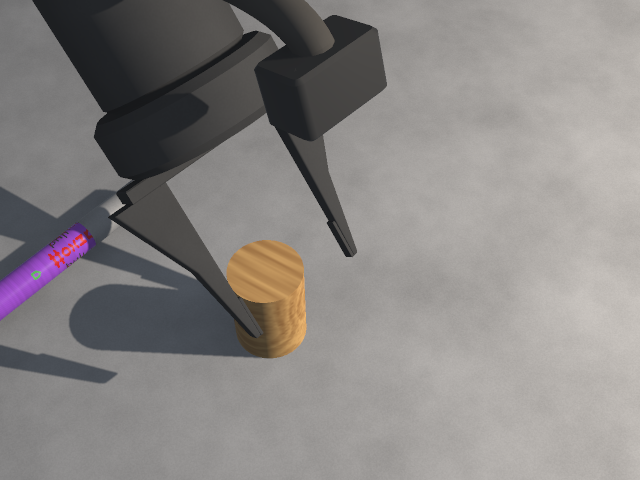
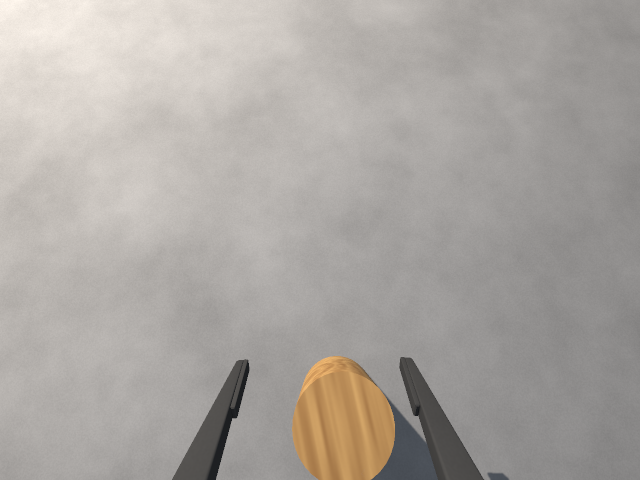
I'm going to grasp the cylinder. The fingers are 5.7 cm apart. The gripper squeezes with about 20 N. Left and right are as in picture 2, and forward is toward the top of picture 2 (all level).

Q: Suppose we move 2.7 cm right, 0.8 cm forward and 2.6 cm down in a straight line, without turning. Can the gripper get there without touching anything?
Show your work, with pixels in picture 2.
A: Path of the gripper's tip: [324, 362] to [382, 337]
Height above the table: 4.4 cm to 1.8 cm
After 2.7 cm, a finger hits the cylinder at [293, 421].
Answer: No.
